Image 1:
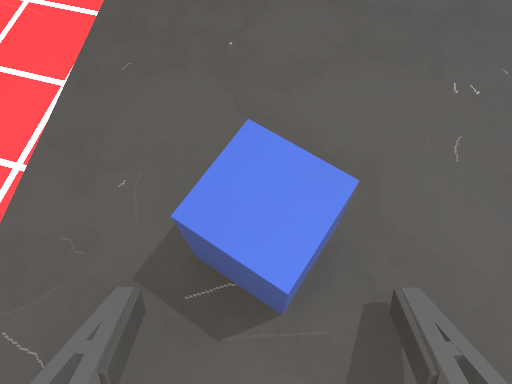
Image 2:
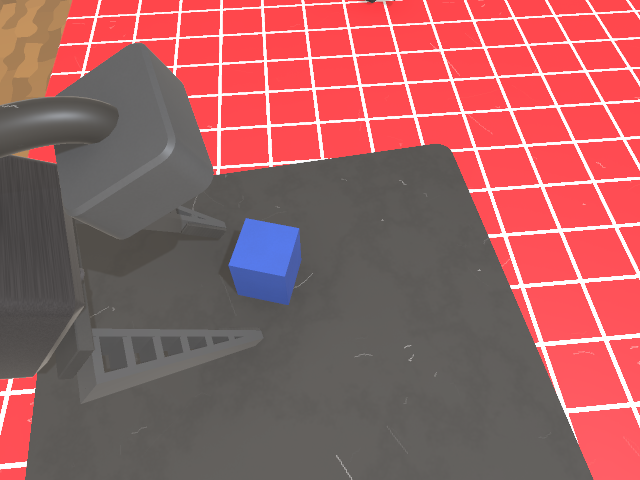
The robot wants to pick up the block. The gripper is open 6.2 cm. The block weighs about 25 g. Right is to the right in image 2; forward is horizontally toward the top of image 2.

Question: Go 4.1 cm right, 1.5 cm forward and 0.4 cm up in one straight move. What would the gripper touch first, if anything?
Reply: Nothing
